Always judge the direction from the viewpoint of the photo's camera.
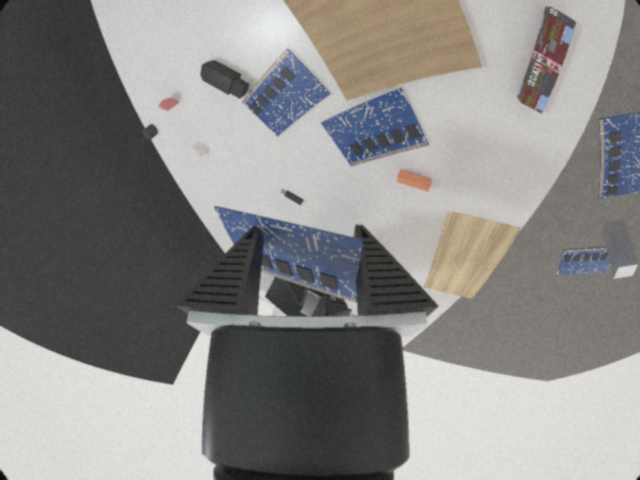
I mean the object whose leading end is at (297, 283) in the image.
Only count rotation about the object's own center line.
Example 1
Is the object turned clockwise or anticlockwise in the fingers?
Clockwise

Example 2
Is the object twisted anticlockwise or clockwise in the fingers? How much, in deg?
Clockwise, 24 degrees
